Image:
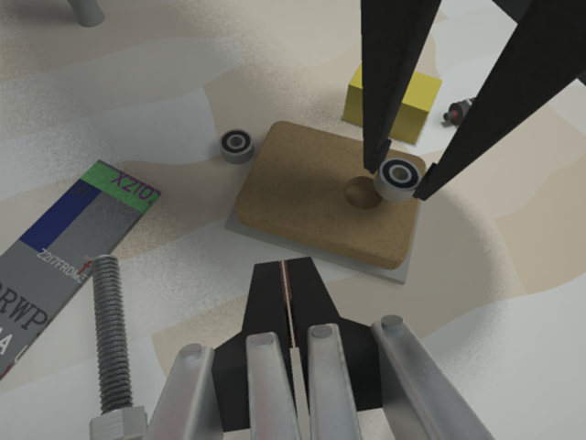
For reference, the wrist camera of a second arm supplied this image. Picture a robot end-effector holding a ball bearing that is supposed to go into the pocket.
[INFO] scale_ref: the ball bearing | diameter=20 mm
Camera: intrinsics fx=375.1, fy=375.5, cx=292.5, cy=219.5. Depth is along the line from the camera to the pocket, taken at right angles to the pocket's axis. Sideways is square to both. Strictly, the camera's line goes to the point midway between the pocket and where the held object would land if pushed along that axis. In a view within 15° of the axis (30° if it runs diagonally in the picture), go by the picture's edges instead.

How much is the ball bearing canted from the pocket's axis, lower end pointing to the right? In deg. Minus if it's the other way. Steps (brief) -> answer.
Lower end at (393, 185)
10 mm back along its center line: (401, 172)
If it were straight, that would be at (399, 173)
The difference has a component of 1.3 px to the right
At about 2.23 px/mm, that's 1.3 / 2.23 = 0.6 mm
Its top leans asin(0.6 / 10) = 3° that way, so its lower end points to the left
=> -3
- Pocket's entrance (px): (363, 192)
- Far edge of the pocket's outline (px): (369, 177)
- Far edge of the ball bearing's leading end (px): (398, 170)
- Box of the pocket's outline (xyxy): [343, 176, 383, 209]
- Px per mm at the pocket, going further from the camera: 1.6
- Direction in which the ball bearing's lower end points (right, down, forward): [-0.10, 0.52, 0.85]
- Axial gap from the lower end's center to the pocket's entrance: 12.2 mm
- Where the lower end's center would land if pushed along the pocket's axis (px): (387, 198)
